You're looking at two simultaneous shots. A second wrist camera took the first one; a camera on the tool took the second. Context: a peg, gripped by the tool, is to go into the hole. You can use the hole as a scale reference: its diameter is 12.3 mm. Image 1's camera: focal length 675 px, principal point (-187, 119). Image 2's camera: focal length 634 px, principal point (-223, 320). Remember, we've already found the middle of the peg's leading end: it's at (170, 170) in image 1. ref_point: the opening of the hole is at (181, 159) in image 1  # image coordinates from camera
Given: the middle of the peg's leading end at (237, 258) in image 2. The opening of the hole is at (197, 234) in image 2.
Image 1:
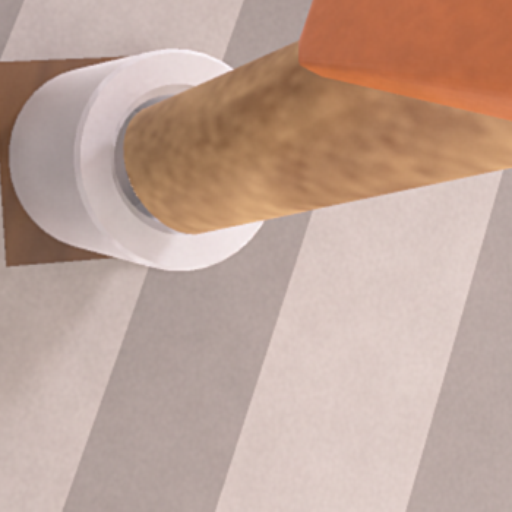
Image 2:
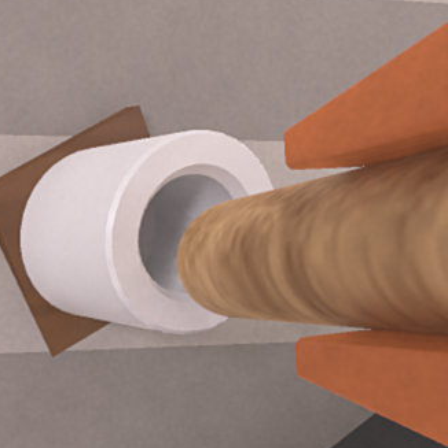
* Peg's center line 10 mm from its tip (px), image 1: (277, 135)
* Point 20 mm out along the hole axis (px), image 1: (387, 162)
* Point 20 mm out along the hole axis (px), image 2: (433, 236)
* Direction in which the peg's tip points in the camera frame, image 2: [0.15, -0.05, 0.99]
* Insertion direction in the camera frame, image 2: [-0.21, -0.14, 0.97]
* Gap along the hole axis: 2.8 mm
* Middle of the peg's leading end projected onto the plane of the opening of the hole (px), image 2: (212, 257)
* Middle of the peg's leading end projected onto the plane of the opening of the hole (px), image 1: (151, 169)

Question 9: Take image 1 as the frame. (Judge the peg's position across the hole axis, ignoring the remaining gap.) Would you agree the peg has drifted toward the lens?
Yes

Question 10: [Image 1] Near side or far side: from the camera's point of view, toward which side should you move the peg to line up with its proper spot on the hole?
Far side

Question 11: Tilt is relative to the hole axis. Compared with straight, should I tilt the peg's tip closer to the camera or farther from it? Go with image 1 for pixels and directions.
Farther from the camera.

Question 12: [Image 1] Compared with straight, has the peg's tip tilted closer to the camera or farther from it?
Closer to the camera.

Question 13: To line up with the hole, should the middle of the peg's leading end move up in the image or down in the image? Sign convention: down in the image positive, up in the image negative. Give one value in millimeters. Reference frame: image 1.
-1.0

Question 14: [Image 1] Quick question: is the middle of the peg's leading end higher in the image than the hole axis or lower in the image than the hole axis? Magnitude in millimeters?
1.0 mm lower

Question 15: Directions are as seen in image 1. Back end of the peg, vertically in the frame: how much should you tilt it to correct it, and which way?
17°, down

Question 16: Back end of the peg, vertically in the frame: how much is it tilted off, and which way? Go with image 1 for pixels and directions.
17°, up

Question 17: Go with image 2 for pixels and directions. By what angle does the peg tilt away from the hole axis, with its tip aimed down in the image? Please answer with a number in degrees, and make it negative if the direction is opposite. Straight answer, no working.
5

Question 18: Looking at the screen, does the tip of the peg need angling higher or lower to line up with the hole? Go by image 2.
Higher

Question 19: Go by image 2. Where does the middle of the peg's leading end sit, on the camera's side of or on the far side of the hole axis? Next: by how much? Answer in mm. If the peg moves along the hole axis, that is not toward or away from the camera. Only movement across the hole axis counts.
2.2 mm to the far side
